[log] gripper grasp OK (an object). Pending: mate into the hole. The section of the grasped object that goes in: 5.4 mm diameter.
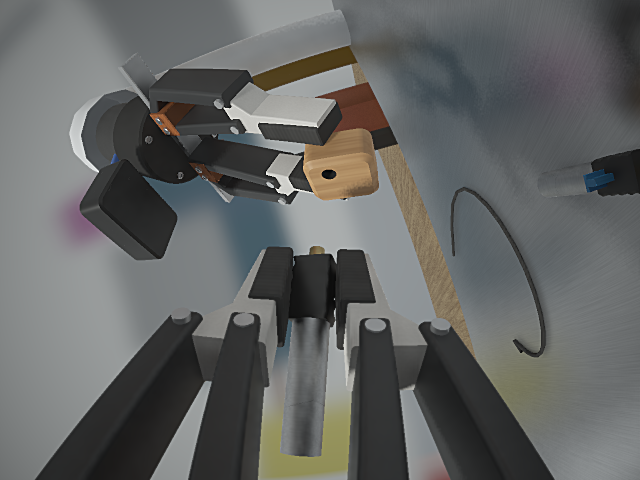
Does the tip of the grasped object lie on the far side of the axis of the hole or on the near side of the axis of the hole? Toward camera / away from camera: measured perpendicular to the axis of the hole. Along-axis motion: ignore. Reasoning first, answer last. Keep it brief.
Tip at [317, 249], hole at [329, 174]
Gap along the axis ≈ 28.0 mm
Pushed straight in, it lands at [319, 187]
Its miss has a component of 13.5 px to the far side
Scale that way ≈ 1.68 px/mm
Offset = 13.5 / 1.68 = 8.0 mm
So: far side

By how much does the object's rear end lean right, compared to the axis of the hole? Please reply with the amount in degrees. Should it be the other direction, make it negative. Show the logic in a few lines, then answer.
Tip at [317, 249]
50 mm back along its center line: [305, 396]
If it were straight, that would be at [311, 397]
The difference has a component of 5.9 px left
At about 3.4 px/mm, that's 5.9 / 3.4 = 1.7 mm
Its rear end leans asin(1.7 / 50) = 2° that way, so its tip points right
So: -2
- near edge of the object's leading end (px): [317, 245]
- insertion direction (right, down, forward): [0.03, -0.86, 0.51]
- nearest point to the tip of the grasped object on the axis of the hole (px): [327, 238]
